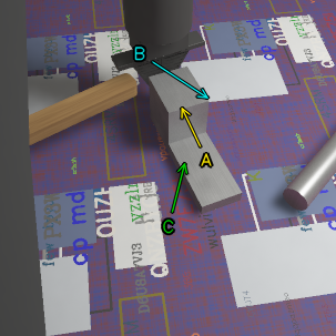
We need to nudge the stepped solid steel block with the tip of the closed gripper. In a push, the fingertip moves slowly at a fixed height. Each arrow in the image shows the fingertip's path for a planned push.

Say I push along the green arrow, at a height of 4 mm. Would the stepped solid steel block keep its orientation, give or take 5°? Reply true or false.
false
